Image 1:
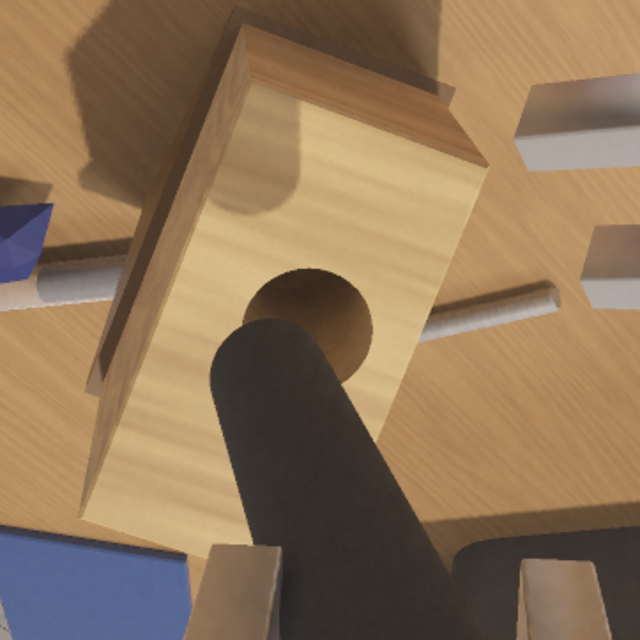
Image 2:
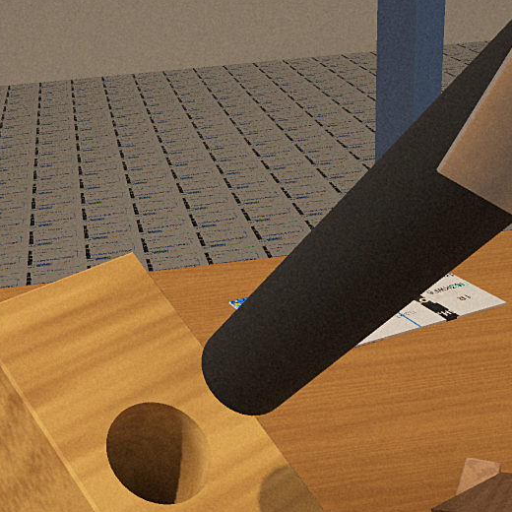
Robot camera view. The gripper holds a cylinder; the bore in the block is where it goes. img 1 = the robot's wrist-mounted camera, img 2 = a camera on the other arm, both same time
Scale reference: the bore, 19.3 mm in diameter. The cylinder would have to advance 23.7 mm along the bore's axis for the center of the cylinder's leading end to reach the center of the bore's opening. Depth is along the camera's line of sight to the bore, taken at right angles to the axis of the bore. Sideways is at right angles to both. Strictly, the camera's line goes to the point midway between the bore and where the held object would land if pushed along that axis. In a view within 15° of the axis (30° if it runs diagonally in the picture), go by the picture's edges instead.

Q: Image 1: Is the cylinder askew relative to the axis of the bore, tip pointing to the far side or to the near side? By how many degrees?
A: 5° to the far side
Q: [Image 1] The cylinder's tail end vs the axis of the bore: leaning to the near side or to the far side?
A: Near side
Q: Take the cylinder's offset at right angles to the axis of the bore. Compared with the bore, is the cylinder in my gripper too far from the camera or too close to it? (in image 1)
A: It's too close to the camera.
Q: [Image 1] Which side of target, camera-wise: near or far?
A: Near.
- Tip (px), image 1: (268, 376)
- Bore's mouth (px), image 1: (307, 331)
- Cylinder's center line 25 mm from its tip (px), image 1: (296, 444)
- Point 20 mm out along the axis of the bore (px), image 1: (317, 387)
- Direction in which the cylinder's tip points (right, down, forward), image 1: [-0.18, -0.05, 0.98]
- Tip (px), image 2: (245, 370)
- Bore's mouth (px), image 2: (159, 451)
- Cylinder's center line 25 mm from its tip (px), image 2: (323, 299)
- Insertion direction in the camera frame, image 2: [-0.35, 0.57, 0.75]
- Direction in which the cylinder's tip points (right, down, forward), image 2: [-0.38, 0.46, 0.81]
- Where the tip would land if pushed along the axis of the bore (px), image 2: (193, 437)
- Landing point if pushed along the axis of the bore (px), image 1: (262, 311)
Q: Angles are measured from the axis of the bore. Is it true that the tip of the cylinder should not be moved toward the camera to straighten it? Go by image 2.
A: No
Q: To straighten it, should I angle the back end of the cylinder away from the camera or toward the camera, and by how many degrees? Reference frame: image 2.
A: Away from the camera, 5 degrees
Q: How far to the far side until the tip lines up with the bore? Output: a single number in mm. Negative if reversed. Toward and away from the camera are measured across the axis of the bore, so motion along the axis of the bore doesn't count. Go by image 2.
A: -6.6
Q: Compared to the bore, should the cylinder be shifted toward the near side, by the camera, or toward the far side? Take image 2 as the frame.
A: Toward the near side, 6.6 mm.
